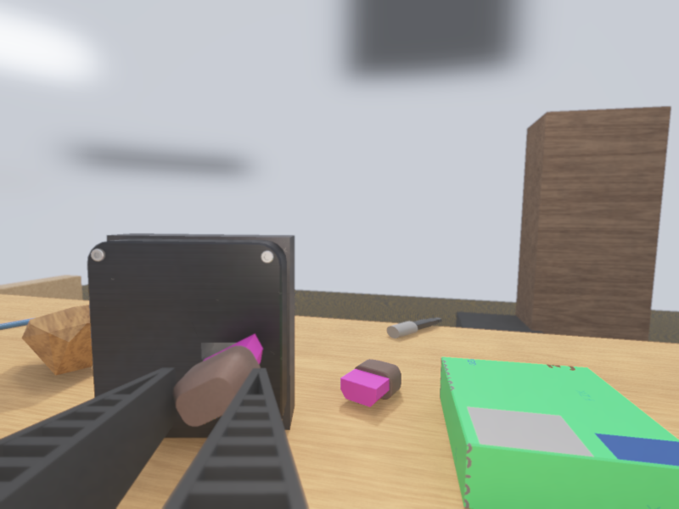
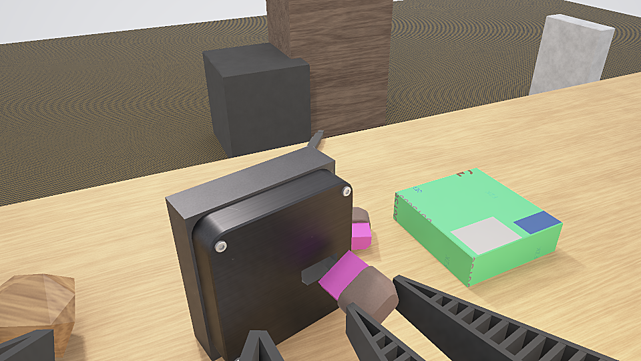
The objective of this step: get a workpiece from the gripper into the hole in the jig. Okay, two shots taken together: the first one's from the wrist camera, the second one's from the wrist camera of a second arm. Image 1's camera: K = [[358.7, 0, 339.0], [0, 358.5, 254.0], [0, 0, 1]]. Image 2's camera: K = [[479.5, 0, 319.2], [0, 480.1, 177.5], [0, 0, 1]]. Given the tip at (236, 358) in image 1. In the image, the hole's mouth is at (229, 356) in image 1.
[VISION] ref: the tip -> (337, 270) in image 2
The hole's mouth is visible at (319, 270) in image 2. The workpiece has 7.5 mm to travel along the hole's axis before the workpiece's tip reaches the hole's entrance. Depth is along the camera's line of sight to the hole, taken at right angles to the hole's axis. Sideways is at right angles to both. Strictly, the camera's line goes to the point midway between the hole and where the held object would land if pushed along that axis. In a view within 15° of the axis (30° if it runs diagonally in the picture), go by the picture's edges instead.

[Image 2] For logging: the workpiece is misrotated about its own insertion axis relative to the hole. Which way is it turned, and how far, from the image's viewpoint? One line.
counterclockwise 28 degrees
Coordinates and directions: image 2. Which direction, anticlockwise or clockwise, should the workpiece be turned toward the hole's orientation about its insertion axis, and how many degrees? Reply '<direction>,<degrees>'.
clockwise,28
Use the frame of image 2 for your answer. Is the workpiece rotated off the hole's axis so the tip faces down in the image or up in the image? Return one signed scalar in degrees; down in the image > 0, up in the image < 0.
0
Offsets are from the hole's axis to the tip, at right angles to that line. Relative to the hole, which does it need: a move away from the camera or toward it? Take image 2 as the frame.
toward
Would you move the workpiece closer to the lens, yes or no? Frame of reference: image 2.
Yes
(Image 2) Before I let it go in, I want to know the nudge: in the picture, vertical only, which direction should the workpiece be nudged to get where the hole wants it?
Down
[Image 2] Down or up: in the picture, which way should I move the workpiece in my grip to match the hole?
down
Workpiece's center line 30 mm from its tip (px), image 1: (210, 396)
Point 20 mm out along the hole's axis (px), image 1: (212, 378)
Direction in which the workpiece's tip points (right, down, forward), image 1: [-0.02, -0.10, 1.00]
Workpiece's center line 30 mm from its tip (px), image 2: (379, 306)
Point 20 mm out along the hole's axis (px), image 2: (345, 293)
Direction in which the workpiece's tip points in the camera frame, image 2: [-0.61, -0.41, 0.68]
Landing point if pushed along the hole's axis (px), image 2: (327, 262)
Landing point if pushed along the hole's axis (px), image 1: (241, 351)
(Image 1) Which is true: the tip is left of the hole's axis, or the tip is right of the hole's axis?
Right
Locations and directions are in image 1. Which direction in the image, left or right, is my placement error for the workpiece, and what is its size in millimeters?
Right, 5.0 mm
